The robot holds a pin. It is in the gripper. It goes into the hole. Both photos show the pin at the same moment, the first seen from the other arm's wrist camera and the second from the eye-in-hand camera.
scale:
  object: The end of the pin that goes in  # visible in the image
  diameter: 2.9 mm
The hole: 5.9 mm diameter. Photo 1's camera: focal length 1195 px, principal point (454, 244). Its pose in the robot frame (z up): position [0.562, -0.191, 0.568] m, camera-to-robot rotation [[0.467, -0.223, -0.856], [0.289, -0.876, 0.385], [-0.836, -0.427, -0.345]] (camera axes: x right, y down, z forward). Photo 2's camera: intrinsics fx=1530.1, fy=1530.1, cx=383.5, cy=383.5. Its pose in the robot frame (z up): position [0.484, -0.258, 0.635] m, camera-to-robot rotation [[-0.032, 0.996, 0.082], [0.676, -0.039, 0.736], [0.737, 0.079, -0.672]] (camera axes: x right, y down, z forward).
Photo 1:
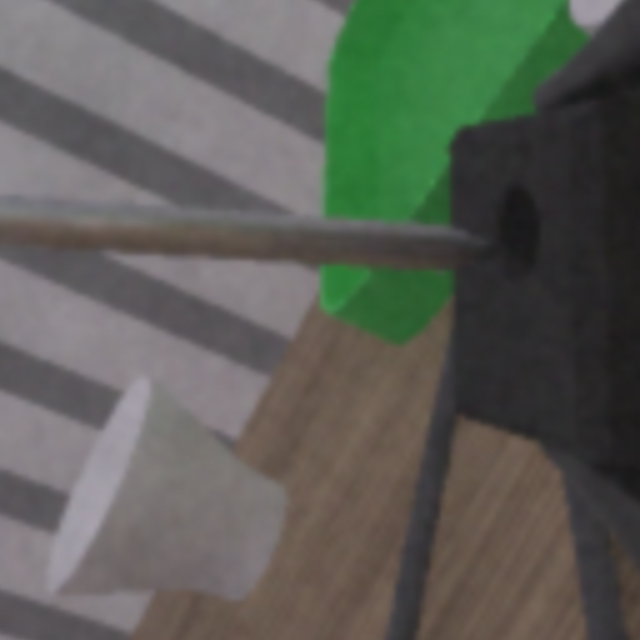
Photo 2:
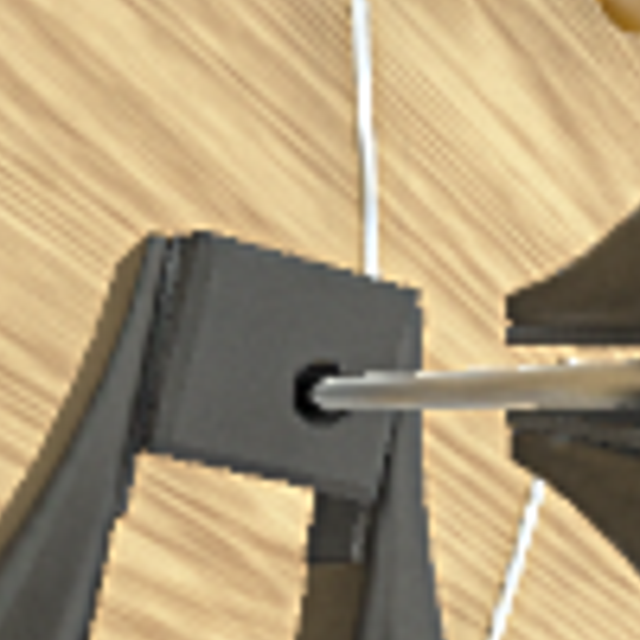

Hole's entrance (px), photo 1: (515, 232)
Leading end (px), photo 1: (507, 252)
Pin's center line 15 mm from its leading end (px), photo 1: (279, 238)
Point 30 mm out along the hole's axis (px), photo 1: (28, 245)
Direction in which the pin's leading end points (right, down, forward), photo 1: [0.93, 0.06, 0.36]
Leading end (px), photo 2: (311, 395)
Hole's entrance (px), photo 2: (322, 394)
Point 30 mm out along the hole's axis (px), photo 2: (455, 401)
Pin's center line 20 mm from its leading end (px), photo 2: (414, 391)
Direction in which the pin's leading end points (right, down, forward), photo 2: [-0.45, 0.02, 0.89]
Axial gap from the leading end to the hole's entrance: 0.0008 m
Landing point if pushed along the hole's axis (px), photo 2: (308, 395)
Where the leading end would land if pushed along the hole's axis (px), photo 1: (518, 252)
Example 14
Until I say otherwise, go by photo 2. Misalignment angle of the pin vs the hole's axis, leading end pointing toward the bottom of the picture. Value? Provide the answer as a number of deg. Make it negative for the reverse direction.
+2.1
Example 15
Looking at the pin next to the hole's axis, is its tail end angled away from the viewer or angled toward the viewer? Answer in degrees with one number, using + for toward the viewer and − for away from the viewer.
-5.4
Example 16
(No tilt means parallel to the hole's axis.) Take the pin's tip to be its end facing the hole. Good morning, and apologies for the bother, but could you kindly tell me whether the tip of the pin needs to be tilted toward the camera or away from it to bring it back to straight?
Away
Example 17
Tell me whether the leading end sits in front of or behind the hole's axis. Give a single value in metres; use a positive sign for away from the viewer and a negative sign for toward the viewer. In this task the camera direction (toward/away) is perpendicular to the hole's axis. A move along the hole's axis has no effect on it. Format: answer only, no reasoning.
-0.0013
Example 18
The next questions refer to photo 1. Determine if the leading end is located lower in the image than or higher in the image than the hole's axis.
Lower
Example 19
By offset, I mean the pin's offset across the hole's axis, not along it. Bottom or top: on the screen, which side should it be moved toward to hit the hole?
top
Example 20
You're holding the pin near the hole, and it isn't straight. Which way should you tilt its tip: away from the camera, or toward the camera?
away
